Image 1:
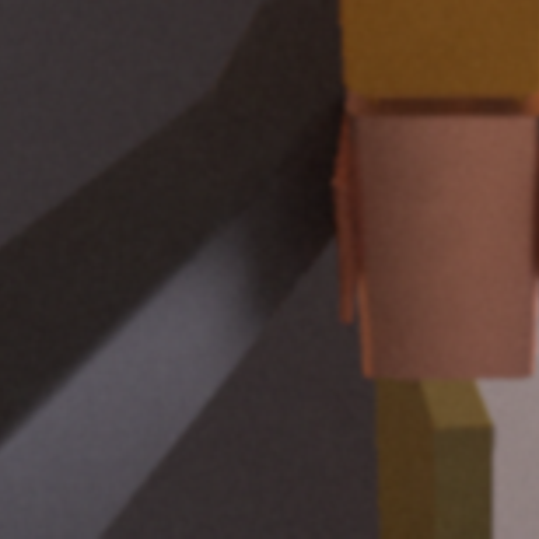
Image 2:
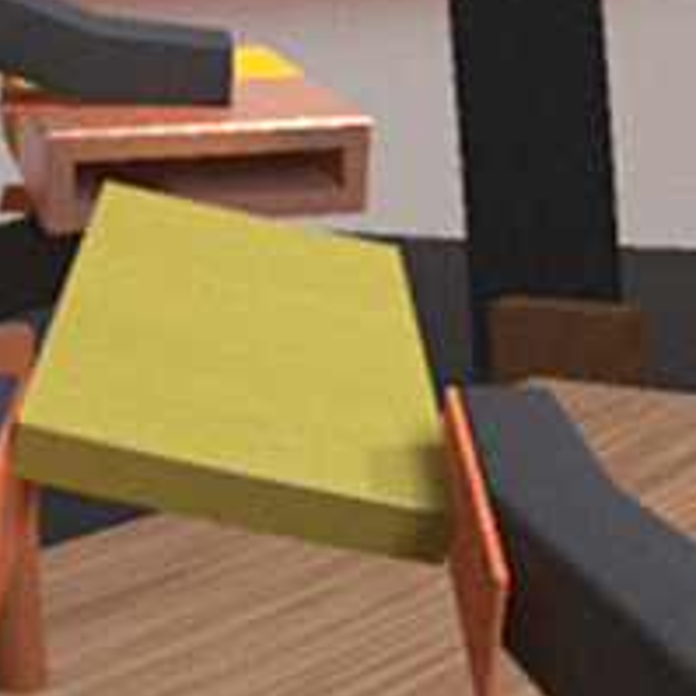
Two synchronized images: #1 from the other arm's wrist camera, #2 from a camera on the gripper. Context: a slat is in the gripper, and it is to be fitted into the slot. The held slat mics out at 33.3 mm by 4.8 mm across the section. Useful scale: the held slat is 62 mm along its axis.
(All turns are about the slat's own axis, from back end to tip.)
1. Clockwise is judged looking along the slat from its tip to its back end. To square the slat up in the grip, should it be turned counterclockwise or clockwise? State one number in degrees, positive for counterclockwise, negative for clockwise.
-12

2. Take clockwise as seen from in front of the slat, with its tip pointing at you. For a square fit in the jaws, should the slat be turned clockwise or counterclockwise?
clockwise

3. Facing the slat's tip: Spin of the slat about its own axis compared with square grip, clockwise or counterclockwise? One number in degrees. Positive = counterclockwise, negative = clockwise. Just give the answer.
12

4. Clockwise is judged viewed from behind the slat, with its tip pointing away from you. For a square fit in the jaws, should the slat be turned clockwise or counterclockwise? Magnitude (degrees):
12° counterclockwise
